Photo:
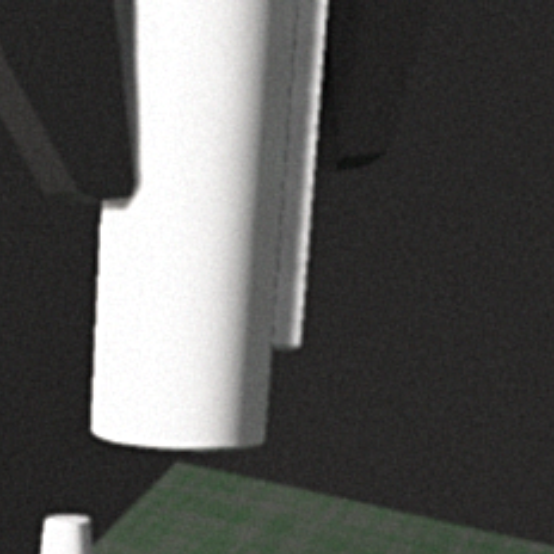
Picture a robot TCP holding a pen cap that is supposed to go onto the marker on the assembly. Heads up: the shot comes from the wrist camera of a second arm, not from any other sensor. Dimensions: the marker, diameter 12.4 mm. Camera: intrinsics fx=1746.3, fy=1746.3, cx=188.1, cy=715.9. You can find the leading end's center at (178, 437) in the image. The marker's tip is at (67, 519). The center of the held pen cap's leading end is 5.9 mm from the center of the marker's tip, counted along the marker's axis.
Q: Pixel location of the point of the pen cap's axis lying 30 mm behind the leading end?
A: (199, 94)

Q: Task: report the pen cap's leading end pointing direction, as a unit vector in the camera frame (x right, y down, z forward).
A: [-0.06, 0.96, 0.28]

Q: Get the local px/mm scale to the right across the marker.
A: 11.4

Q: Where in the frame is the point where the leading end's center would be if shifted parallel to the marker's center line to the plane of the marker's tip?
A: (176, 501)

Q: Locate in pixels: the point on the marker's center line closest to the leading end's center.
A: (68, 451)

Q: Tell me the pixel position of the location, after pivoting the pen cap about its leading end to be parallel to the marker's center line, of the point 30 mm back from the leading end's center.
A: (185, 93)

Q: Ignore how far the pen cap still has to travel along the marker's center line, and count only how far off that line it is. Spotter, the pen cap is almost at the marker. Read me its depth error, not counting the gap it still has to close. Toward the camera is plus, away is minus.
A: -10 mm

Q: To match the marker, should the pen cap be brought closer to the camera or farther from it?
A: Closer

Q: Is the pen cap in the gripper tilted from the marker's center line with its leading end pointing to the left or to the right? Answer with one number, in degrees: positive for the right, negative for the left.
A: -2

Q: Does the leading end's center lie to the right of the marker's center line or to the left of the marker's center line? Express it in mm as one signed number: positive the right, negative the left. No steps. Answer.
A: 10
